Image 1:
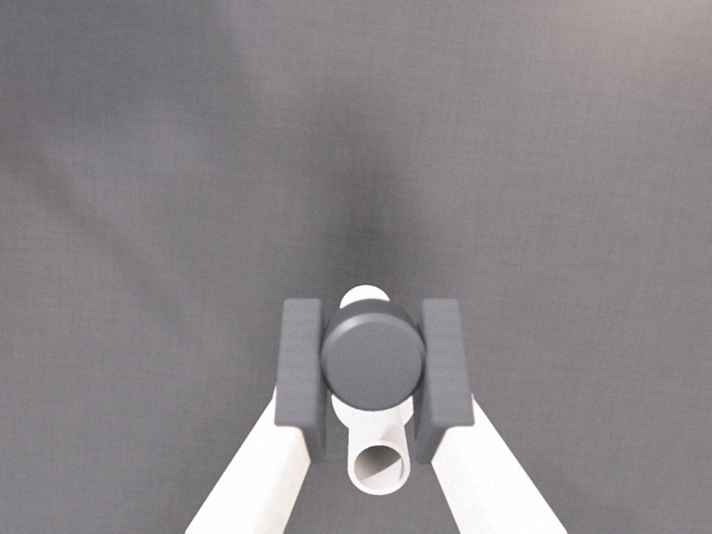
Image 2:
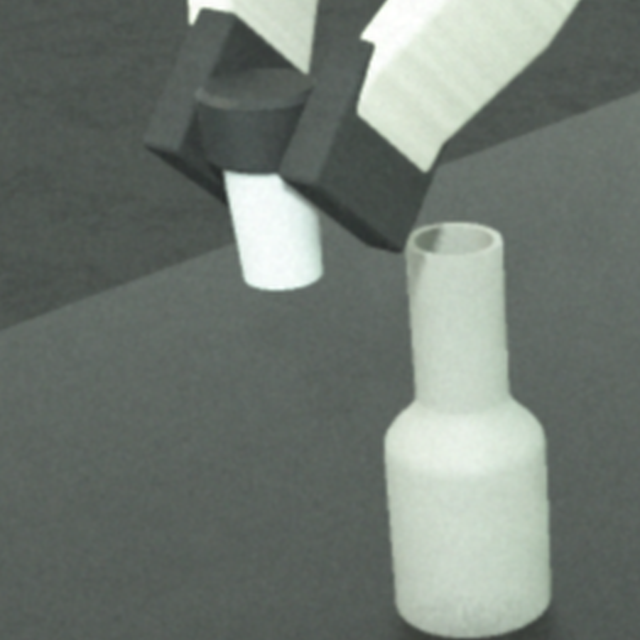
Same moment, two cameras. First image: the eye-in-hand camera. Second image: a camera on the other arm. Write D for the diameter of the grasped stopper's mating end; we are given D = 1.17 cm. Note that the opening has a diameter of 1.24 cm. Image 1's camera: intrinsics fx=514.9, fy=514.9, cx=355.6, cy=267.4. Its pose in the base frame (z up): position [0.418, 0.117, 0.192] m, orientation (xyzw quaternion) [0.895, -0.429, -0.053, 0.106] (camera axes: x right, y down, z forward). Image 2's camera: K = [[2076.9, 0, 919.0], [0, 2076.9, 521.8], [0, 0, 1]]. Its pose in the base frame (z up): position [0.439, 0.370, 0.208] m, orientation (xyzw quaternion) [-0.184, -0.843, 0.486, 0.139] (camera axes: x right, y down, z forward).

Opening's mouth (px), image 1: (379, 467)
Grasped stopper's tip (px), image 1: (365, 310)
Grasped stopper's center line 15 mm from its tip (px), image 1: (369, 337)
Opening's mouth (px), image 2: (453, 240)
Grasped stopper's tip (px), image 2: (283, 274)
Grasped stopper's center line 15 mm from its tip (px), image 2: (270, 170)
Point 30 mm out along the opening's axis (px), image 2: (443, 54)
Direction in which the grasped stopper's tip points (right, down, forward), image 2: [-0.03, 0.88, 0.48]
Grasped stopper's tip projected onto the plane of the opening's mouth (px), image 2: (290, 342)
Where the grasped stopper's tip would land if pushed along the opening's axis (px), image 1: (365, 295)
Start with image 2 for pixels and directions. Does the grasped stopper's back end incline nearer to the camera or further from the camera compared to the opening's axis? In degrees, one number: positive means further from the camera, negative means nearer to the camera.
+1
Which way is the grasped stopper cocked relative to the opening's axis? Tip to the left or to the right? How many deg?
1° right
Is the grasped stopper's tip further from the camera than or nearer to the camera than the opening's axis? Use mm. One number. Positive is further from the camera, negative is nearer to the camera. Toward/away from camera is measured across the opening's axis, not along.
-35.7
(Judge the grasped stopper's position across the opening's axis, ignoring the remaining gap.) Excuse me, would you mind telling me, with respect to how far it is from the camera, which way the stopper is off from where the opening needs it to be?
Too near the camera
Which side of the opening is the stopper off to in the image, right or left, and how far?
Left, 24.6 mm
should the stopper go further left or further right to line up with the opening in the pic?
further right
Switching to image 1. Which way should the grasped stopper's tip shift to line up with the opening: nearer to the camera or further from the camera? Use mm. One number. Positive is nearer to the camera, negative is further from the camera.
-43.4
